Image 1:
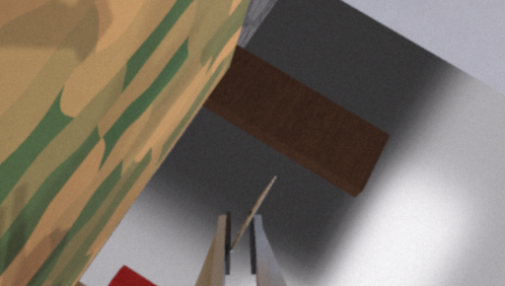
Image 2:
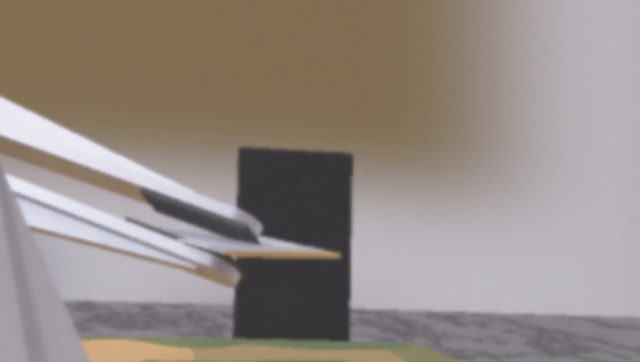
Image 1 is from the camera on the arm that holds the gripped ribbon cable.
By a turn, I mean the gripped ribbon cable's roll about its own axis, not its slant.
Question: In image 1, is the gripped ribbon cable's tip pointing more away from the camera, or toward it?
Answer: Away
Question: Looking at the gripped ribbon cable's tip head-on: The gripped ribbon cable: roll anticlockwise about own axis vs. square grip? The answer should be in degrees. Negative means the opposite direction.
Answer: 32
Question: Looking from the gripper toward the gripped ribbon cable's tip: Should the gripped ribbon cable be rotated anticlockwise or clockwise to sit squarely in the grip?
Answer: Anticlockwise
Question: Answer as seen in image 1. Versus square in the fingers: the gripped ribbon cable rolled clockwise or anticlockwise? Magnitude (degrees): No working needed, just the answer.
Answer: 32° clockwise
